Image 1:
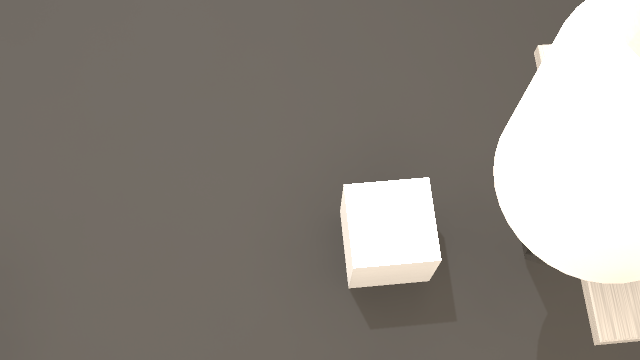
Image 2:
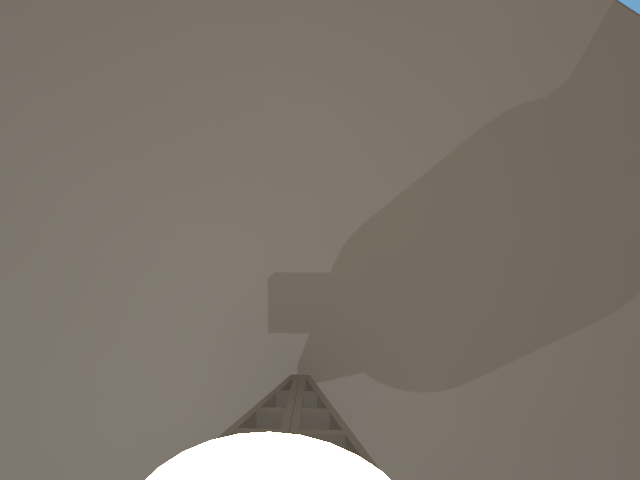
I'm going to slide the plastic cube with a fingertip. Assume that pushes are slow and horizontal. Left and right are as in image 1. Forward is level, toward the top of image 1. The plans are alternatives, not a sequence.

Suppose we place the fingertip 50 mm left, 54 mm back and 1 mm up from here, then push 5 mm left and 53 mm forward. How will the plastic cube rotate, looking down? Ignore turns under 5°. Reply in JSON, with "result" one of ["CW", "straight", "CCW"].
{"result": "straight"}

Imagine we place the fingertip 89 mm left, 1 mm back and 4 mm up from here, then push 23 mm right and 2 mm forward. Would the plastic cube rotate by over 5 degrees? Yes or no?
No

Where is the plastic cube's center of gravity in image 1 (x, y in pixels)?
(387, 234)

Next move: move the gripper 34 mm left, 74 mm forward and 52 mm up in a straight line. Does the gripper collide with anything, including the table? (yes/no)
no

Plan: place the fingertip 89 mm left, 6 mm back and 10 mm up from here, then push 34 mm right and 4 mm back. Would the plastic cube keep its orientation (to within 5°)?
No.

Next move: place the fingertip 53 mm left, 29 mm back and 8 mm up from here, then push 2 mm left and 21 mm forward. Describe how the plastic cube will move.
It slides along with almost no turn.

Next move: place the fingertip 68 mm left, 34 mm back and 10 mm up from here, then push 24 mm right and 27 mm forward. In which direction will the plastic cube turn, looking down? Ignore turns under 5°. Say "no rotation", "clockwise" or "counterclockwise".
counterclockwise

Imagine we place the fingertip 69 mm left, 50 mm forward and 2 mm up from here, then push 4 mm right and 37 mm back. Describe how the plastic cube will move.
It slides, and turns counterclockwise by about 10° (seen from above).

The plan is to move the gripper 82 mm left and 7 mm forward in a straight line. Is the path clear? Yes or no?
No

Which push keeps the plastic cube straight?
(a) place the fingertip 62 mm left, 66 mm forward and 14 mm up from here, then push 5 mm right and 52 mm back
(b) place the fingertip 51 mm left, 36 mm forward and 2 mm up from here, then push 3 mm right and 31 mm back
(a)
